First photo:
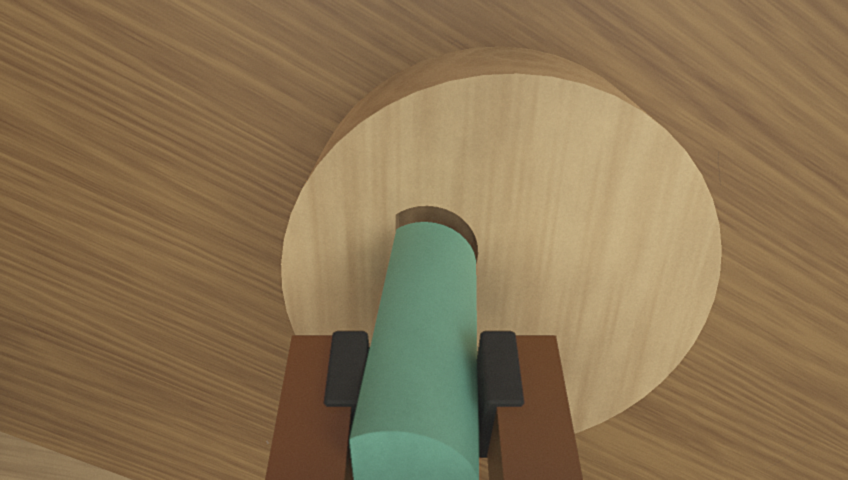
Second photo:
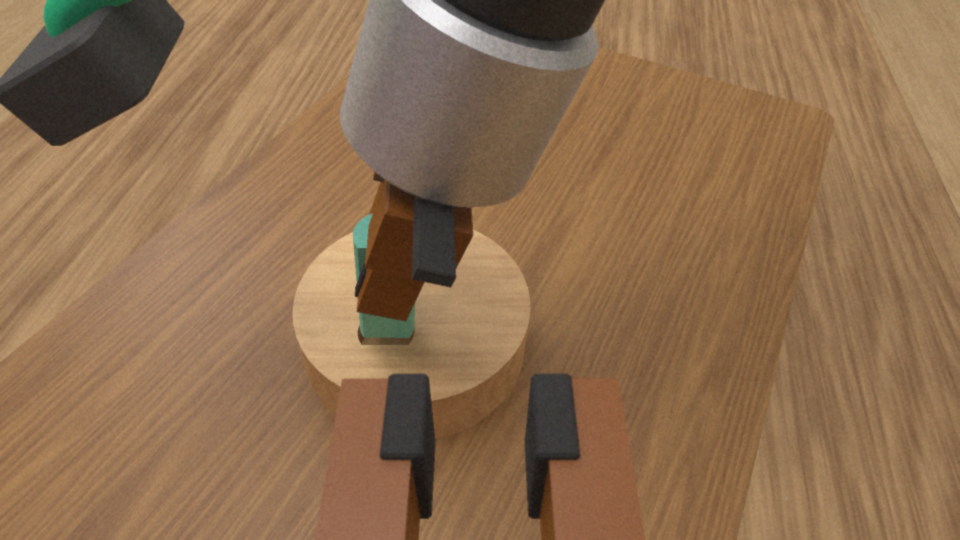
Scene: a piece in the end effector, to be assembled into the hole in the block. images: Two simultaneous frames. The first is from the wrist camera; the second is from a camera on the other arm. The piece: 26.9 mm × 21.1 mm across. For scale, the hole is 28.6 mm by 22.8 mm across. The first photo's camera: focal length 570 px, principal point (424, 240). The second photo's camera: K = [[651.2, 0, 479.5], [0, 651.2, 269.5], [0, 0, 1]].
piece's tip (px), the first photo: (425, 265)
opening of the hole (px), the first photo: (426, 252)
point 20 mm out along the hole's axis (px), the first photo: (425, 292)
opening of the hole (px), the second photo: (386, 331)
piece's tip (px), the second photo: (387, 324)
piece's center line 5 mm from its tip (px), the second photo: (387, 318)
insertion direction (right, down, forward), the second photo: [-0.04, 0.67, 0.74]
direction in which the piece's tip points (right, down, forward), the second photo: [-0.10, 0.63, 0.77]
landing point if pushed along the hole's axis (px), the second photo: (388, 331)
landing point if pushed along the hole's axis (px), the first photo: (426, 255)
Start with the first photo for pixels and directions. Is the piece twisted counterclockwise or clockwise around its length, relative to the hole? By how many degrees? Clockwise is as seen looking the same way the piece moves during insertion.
counterclockwise, 1°
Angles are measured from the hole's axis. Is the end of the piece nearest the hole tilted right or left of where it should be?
right
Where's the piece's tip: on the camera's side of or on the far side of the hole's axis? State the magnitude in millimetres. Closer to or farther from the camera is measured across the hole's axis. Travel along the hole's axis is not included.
far side, 0.9 mm
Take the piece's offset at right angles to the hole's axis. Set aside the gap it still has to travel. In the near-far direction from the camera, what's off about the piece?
It's too far from the camera.
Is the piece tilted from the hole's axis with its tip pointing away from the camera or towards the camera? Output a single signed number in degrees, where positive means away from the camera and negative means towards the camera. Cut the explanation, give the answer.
-3
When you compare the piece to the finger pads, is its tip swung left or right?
right
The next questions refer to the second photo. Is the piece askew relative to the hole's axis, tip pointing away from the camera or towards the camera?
away
